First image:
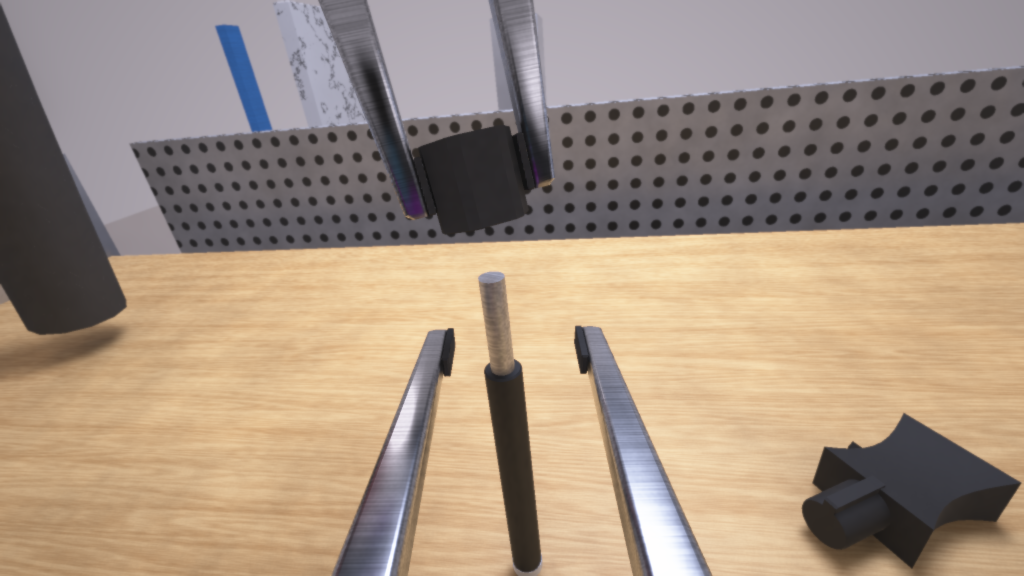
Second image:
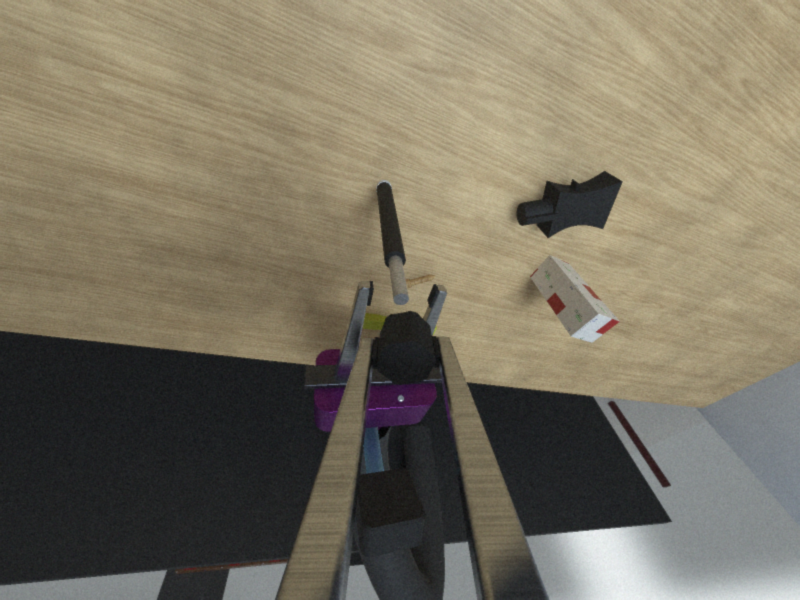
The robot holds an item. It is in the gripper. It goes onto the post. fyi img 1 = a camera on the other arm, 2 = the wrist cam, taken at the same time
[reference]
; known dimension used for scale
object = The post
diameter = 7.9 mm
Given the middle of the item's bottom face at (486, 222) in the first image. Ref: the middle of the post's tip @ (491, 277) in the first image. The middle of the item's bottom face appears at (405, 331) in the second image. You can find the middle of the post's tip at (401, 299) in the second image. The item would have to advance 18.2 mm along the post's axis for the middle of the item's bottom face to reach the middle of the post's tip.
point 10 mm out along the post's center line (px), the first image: (487, 245)
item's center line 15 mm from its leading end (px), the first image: (471, 165)
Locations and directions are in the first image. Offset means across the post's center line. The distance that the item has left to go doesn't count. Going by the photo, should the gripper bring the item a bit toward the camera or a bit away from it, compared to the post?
A bit away from the camera, 4.0 mm.
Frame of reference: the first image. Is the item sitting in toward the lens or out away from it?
in
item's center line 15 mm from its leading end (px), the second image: (405, 352)
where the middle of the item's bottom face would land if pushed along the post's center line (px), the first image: (494, 282)
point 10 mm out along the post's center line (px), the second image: (403, 313)
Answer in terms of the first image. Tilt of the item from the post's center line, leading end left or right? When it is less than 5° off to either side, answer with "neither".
right
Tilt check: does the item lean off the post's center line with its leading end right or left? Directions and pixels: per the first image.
right
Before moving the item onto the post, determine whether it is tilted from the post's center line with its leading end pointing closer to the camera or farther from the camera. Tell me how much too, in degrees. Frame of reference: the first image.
12° closer
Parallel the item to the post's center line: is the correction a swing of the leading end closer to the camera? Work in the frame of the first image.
no
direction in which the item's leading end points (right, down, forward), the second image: [-0.01, -0.53, 0.85]
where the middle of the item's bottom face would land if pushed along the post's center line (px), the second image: (401, 305)
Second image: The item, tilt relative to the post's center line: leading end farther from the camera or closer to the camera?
farther
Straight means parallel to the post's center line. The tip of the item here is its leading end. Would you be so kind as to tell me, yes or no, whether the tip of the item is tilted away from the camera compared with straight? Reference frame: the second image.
Yes
